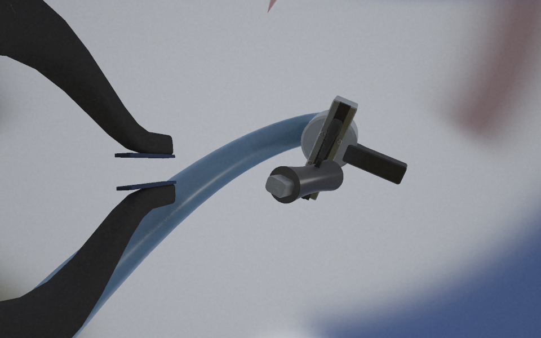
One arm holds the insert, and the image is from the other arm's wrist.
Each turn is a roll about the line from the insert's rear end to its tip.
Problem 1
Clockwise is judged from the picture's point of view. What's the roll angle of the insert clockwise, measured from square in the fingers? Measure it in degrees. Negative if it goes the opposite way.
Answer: -5.7
